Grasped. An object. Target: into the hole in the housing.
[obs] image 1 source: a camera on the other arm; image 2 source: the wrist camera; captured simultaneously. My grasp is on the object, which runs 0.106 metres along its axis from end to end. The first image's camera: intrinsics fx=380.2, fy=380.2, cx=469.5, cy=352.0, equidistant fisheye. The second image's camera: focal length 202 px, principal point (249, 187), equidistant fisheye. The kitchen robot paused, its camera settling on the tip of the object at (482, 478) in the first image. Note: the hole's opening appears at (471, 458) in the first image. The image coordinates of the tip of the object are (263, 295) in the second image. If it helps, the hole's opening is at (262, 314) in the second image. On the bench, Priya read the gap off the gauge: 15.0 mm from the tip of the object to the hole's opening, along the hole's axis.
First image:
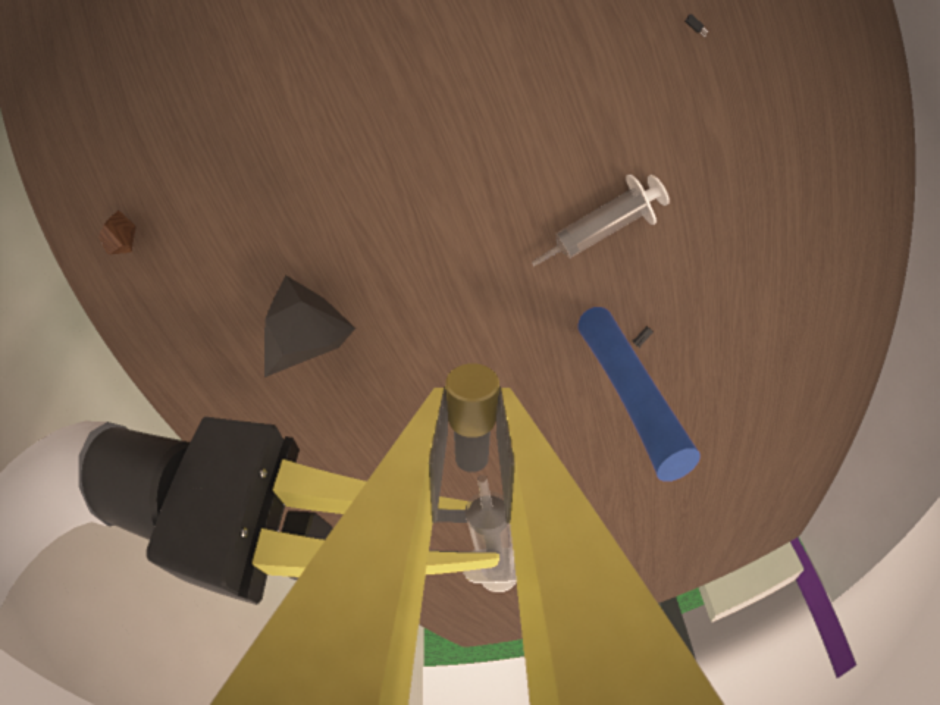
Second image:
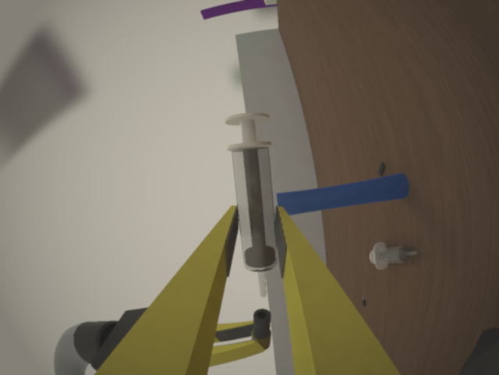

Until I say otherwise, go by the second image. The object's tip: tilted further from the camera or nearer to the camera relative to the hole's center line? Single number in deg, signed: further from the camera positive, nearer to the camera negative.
-6.8

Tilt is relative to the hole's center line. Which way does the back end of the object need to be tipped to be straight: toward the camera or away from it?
The back end needs to be tipped toward the camera.

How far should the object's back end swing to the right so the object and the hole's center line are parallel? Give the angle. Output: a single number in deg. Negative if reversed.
5.5

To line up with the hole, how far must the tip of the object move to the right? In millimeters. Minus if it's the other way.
-0.2

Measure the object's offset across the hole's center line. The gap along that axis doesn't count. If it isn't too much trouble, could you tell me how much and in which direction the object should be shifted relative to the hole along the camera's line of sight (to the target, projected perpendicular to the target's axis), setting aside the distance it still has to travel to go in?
4.0 mm toward the camera

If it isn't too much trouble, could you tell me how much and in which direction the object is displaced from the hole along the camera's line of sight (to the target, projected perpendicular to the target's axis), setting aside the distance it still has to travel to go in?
4.0 mm away from the camera
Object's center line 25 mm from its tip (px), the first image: (487, 510)
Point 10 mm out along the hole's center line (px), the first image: (471, 472)
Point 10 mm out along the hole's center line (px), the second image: (262, 305)
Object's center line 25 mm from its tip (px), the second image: (260, 262)
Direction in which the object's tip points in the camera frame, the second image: [0.10, 0.99, 0.12]
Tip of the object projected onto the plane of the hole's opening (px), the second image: (262, 310)
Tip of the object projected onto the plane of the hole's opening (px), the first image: (483, 457)
